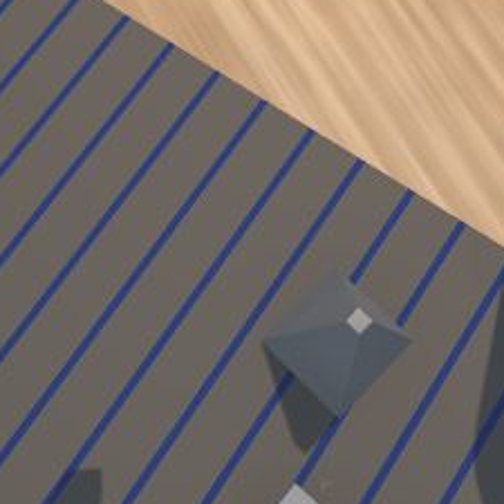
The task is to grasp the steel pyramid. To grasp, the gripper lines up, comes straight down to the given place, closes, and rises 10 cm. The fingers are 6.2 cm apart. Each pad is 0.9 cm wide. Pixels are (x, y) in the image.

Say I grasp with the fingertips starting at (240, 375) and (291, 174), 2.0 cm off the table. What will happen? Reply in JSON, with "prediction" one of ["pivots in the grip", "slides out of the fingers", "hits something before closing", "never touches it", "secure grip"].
{"prediction": "never touches it"}
